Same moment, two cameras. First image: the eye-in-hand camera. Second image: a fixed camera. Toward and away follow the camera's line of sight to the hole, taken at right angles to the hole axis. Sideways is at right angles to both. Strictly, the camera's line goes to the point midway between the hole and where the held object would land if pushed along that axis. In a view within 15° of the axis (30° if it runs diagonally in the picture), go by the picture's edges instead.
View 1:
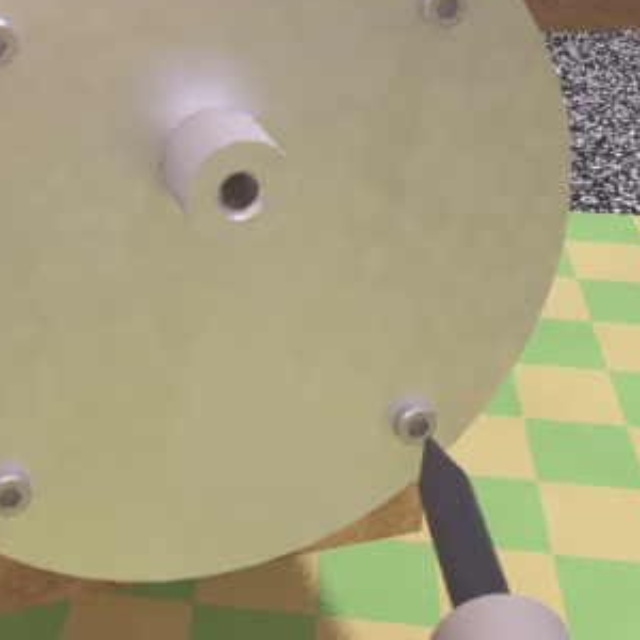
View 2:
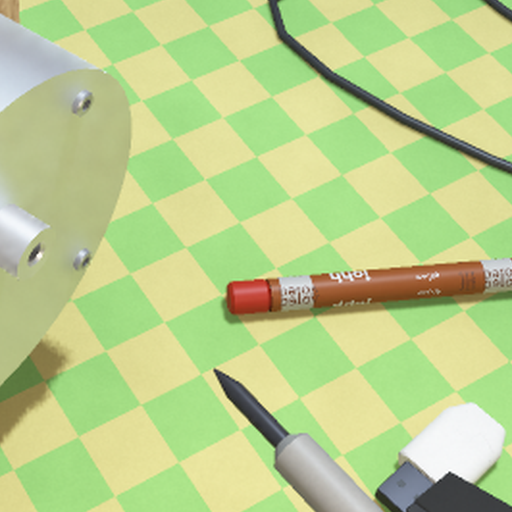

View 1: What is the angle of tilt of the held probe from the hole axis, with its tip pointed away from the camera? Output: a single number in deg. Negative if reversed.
8.8

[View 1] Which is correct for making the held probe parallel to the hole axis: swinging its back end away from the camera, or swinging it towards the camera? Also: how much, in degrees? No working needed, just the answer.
away, 8.8°

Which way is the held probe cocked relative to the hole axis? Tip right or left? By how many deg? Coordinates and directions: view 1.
right, 12.3°

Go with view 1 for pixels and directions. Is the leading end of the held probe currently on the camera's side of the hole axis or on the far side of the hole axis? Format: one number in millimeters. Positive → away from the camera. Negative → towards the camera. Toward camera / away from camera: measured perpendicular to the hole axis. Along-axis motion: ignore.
1
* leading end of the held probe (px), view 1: (428, 439)
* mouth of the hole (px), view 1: (241, 194)
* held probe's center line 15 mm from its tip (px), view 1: (472, 574)
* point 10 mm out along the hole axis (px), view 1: (273, 235)
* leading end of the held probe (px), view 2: (214, 369)
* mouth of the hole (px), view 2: (36, 254)
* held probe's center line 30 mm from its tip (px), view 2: (322, 483)
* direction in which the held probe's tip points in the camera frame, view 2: [-0.61, -0.59, 0.53]
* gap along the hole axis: 45 mm
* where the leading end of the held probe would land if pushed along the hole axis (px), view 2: (37, 255)
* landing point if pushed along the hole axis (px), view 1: (242, 199)

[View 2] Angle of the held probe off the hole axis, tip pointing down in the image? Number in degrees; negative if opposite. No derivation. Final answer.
-13.2

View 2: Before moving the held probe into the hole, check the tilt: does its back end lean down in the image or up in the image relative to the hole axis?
down
